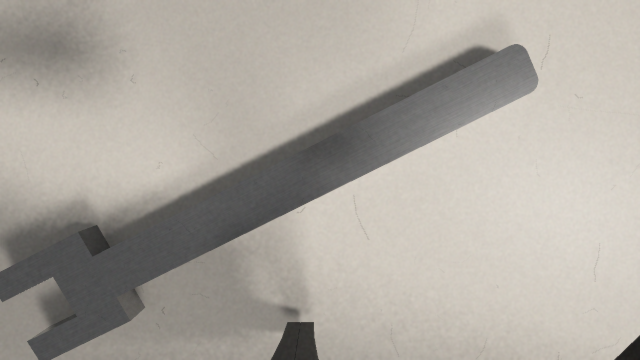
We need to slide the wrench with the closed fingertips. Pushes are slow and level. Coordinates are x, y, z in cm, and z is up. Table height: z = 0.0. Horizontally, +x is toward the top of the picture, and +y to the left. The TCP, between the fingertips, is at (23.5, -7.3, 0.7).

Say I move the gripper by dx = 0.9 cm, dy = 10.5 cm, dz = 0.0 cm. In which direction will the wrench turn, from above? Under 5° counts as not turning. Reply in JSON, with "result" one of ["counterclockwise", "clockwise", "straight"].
{"result": "clockwise"}

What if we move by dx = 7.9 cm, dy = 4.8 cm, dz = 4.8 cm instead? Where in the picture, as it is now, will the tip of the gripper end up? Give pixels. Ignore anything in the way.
(114, 161)
